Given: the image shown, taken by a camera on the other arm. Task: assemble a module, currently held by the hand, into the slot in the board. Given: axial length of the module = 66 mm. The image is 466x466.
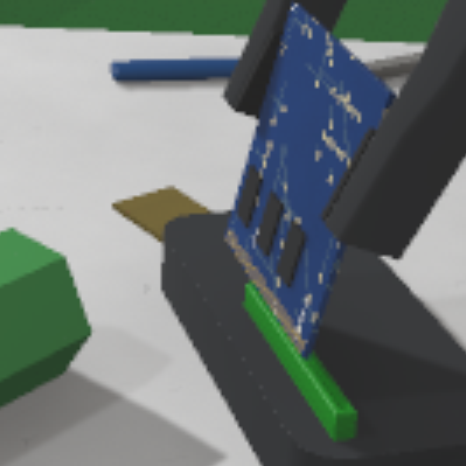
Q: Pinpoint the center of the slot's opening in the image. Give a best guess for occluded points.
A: (297, 342)

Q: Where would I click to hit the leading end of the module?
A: (263, 294)

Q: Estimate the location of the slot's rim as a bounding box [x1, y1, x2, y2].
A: [253, 284, 347, 408]

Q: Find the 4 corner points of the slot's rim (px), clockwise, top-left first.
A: (253, 285), (261, 284), (347, 407), (339, 408)

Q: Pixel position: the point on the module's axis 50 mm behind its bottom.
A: (320, 109)

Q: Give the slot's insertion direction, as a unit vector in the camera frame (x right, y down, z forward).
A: [0.00, 0.92, 0.39]

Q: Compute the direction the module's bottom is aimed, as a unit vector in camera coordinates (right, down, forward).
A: [-0.19, 0.91, 0.37]

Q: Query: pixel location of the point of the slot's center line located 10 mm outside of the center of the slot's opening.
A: (300, 306)

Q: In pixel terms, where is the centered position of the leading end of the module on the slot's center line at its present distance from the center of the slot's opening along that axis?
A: (299, 316)

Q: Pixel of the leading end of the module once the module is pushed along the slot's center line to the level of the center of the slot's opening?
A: (261, 319)

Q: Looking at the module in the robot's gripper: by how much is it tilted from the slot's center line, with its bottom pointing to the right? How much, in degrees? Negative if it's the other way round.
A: -10.8

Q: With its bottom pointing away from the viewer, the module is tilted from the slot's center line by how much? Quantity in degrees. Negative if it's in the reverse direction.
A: -3.0

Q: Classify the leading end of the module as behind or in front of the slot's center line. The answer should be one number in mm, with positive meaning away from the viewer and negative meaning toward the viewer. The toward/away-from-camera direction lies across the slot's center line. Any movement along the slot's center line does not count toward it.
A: 8

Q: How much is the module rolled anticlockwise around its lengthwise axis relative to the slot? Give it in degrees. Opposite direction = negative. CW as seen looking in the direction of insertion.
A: 0.0
